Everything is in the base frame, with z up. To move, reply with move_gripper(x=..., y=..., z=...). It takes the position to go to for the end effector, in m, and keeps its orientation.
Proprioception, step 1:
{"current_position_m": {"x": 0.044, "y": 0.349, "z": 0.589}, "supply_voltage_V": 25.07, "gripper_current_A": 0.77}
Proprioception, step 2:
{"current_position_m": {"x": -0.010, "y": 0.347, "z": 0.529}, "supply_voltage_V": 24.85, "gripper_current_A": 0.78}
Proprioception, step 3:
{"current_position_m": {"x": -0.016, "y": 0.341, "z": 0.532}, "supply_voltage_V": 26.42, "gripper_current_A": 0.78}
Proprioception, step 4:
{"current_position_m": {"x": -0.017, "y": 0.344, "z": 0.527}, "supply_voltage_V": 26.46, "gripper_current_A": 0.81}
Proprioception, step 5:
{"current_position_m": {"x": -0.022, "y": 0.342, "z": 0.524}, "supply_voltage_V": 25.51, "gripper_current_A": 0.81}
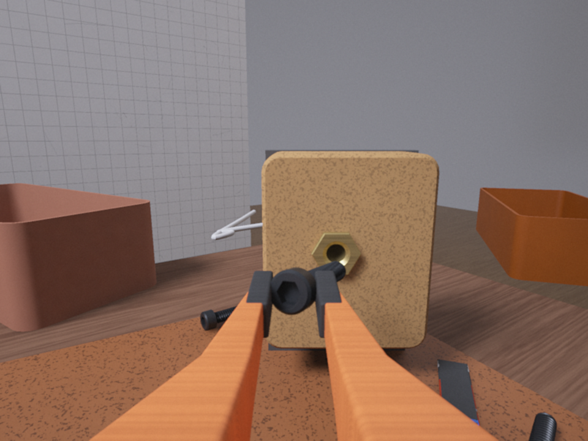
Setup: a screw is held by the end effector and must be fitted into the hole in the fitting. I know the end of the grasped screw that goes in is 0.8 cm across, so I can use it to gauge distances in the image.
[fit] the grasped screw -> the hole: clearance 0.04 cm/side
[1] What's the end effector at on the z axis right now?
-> 0.524
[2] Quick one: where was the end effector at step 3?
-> {"x": -0.016, "y": 0.341, "z": 0.532}
